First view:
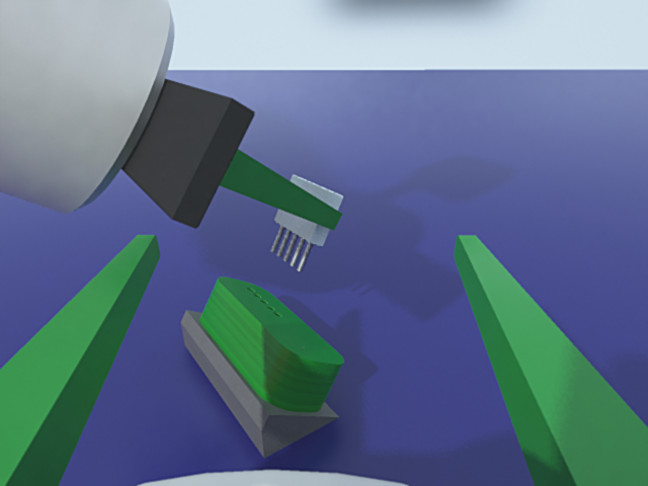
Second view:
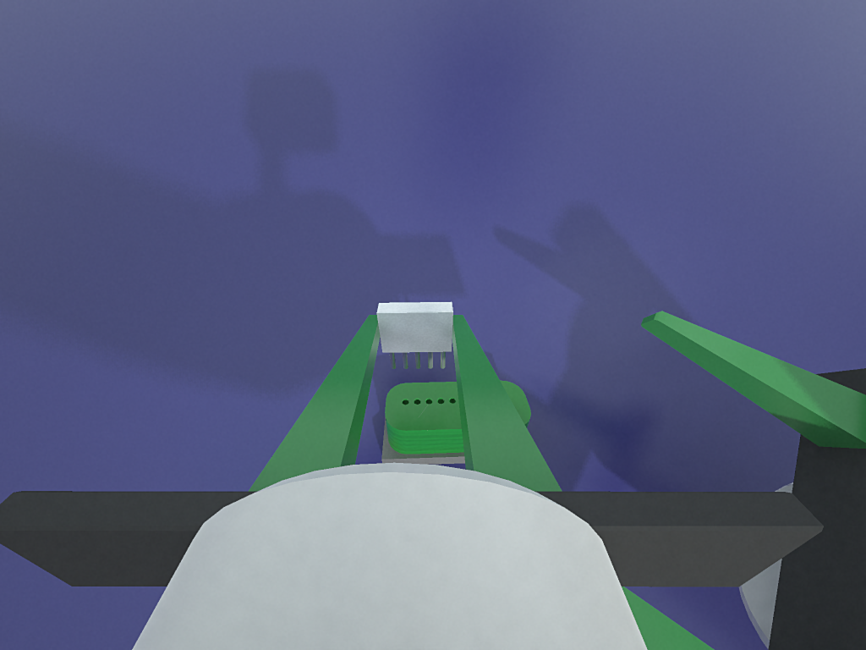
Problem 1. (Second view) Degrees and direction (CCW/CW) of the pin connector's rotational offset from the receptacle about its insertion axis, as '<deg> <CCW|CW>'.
2 CW

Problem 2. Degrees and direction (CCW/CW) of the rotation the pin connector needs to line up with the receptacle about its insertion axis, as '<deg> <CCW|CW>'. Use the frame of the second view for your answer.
2 CCW

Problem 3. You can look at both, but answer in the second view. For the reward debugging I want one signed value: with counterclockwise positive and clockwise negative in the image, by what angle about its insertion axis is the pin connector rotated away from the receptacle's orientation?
-2°

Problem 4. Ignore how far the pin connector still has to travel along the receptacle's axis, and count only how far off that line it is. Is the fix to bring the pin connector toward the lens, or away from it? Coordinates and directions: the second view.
Toward the lens, 4.7 mm.

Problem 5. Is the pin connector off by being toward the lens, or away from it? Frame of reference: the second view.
Away from the lens, 4.7 mm.

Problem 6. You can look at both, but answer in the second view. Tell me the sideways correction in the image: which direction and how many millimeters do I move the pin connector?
Right, 4.6 mm

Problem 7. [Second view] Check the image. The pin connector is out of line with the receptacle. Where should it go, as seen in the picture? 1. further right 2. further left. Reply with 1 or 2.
1

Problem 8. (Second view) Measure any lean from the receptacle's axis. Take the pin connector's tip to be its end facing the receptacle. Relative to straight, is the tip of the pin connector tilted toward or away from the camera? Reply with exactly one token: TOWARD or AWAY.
AWAY

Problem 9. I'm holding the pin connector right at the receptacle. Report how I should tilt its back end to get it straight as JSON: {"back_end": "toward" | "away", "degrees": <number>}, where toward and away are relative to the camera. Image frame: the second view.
{"back_end": "away", "degrees": 2}
